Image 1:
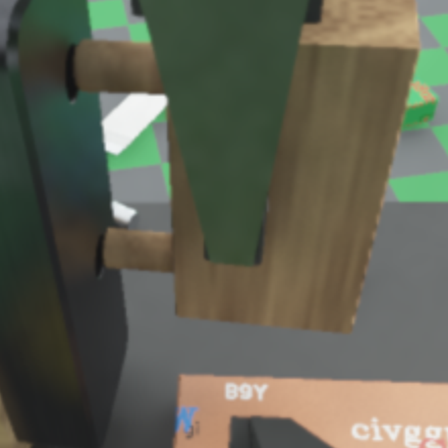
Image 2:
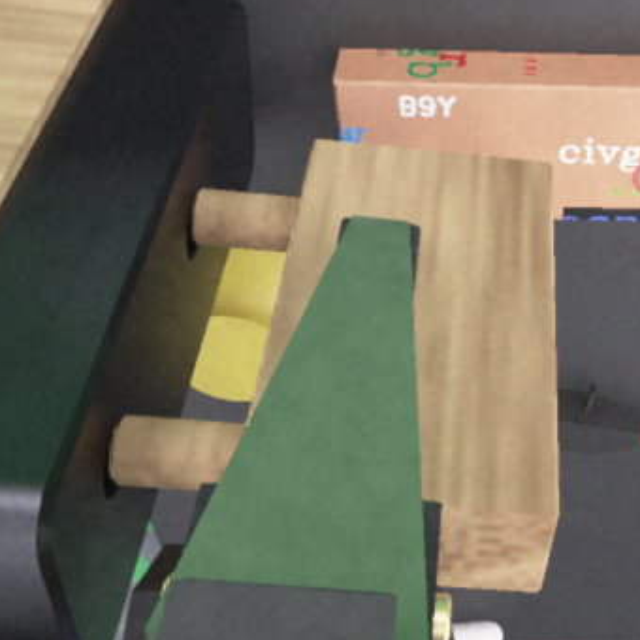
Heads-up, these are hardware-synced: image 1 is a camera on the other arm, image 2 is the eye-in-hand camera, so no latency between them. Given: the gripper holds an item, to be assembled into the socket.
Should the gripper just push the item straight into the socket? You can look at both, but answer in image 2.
Not yet. Shift the item 1.6 mm toward the bottom of the picture and 1.8 mm to the far side. Then push it straight in.
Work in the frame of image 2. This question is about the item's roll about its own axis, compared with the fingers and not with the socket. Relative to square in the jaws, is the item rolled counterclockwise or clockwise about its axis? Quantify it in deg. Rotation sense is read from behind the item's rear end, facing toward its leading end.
0 degrees
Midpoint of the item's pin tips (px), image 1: [94, 167]
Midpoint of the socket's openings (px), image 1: [88, 175]
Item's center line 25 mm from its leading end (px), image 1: [230, 176]
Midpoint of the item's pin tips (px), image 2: [161, 320]
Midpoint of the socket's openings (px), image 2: [158, 332]
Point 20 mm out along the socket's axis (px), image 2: [311, 345]
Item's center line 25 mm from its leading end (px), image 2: [354, 337]
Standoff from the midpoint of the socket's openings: 0.6 mm
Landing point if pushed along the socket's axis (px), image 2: [156, 320]
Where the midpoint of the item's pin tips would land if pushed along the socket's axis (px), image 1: [91, 167]
